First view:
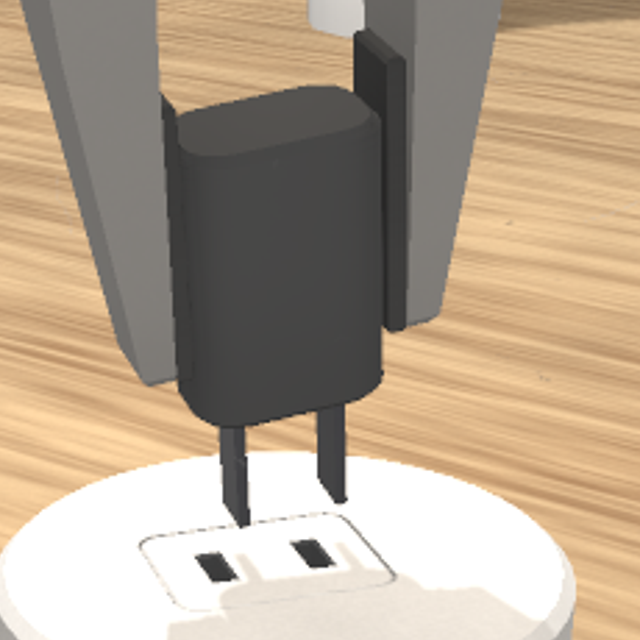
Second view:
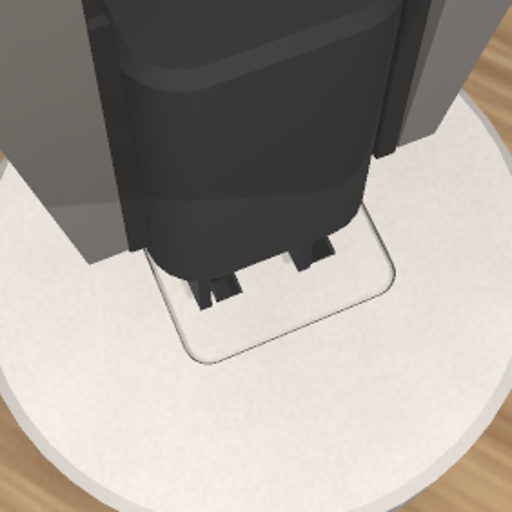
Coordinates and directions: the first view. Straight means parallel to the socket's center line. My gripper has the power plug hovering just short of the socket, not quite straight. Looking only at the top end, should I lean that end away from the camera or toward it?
Away from the camera.
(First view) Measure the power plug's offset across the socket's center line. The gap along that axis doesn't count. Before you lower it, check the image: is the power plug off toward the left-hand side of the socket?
No
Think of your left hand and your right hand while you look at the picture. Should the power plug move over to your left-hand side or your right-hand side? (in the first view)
It should move over to the left-hand side.
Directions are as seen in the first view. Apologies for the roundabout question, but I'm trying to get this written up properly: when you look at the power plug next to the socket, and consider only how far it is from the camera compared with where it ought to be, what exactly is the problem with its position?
It's too far from the camera
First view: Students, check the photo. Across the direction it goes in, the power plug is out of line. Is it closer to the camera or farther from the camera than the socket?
Farther
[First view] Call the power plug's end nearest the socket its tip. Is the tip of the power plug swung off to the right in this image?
Yes.
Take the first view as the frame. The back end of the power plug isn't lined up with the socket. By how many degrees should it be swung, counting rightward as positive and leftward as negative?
+3°
